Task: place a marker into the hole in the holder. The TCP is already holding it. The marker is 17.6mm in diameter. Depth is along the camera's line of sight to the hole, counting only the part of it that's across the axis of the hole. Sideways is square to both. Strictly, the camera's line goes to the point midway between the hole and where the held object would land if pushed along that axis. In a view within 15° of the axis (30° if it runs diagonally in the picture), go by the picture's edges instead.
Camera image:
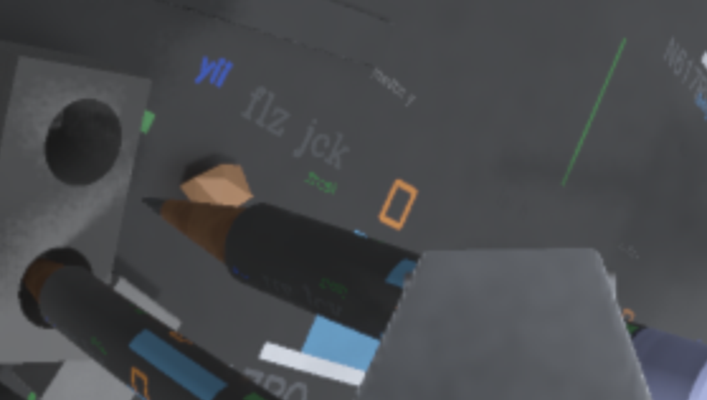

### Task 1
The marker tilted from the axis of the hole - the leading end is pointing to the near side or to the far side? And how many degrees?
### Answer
0°

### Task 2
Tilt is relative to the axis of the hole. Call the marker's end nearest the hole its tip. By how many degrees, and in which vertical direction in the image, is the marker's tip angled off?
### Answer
4° down

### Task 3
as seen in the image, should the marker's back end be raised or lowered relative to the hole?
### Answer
it should be lowered.

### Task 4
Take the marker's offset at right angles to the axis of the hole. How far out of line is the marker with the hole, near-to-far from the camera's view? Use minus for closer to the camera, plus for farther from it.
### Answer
+2.7 mm

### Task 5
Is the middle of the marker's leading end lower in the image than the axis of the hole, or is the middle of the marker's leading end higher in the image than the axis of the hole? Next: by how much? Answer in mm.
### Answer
5.6 mm lower

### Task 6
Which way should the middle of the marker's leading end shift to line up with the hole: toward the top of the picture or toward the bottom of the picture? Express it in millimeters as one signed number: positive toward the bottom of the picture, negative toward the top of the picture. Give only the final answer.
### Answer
-5.6

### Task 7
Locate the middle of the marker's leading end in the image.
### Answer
(145, 200)

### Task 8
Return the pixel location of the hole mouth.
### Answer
(84, 142)

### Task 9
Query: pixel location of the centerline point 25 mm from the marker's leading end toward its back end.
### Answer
(207, 224)

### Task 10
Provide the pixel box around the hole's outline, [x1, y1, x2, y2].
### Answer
[44, 98, 121, 186]

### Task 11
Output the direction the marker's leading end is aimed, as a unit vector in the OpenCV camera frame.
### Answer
[-0.81, -0.20, 0.55]

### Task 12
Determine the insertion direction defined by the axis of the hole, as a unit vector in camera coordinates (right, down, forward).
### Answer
[-0.79, -0.26, 0.56]

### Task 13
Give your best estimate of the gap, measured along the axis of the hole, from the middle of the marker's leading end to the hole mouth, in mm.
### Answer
32.4

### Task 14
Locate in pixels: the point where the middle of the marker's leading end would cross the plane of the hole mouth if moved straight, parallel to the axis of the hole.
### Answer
(82, 166)
